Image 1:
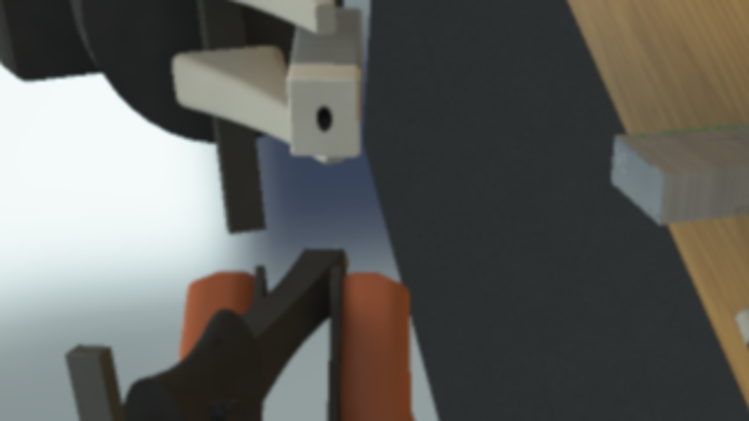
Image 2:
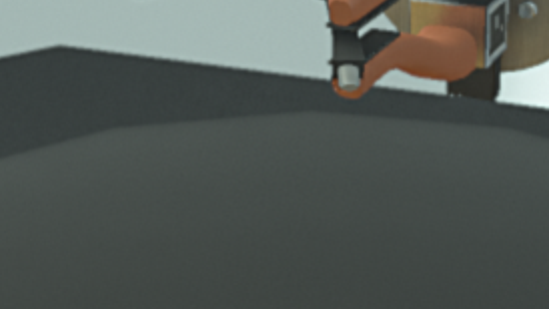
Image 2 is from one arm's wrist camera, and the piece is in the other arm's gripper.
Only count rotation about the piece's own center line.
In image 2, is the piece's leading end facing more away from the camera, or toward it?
Toward

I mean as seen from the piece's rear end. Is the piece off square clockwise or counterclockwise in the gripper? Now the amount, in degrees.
4.4° counterclockwise
